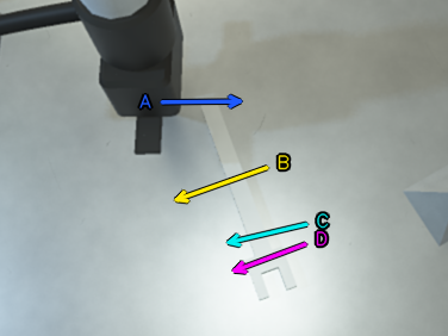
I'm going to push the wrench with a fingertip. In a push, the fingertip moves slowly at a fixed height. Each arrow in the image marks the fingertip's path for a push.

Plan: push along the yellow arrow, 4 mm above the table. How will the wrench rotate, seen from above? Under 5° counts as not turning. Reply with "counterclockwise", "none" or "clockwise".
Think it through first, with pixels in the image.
The push goes from (266, 167) to (176, 199).
In the image, it goes mostly left.
The center of mass is at (244, 202).
The push's line passes above the center of mass.
Pushing left, above the center of mass, turns it counterclockwise.
Answer: counterclockwise
